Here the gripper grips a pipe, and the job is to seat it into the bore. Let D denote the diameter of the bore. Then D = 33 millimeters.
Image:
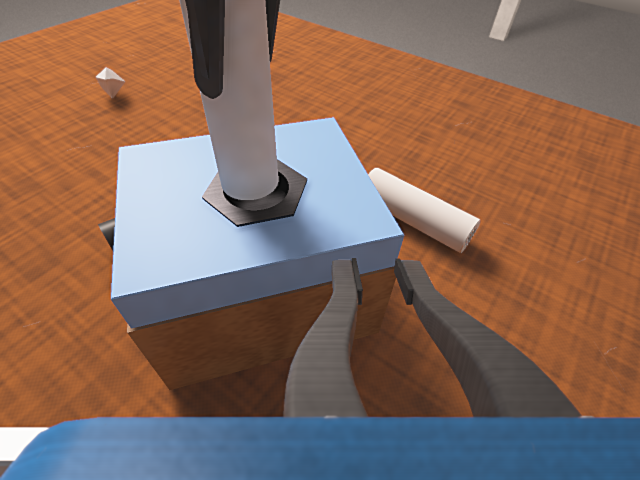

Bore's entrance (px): (256, 187)
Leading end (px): (249, 180)
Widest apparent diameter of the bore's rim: 66 px
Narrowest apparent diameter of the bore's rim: 43 px
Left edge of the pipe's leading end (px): (221, 183)
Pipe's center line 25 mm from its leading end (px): (243, 137)
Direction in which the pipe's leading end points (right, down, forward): [-0.03, 0.65, 0.76]
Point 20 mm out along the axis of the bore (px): (252, 154)
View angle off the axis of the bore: 49.1°
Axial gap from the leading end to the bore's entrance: 3 mm
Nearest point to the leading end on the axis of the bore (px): (255, 182)
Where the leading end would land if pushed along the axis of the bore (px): (250, 185)
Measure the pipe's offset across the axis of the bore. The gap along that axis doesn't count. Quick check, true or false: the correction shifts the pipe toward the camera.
True
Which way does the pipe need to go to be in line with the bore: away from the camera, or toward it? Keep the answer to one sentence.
It needs to go toward the camera.
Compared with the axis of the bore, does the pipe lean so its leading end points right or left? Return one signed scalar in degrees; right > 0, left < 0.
0.5
